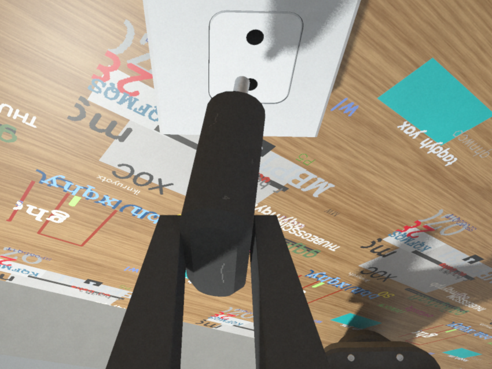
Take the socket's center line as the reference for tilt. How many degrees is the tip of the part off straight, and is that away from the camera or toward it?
1.5°, away from the camera

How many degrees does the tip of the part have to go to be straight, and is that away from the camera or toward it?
1.5°, toward the camera

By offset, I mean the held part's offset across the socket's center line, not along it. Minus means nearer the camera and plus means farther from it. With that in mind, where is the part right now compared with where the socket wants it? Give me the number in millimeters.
+1 mm

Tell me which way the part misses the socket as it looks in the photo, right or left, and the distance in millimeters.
Left, 4 millimeters

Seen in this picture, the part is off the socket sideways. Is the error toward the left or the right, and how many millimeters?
Toward the left, 4 mm

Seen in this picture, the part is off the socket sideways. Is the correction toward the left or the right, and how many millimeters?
Toward the right, 4 mm

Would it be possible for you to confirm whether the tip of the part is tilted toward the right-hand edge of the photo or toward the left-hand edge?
It is tilted toward the right-hand edge.
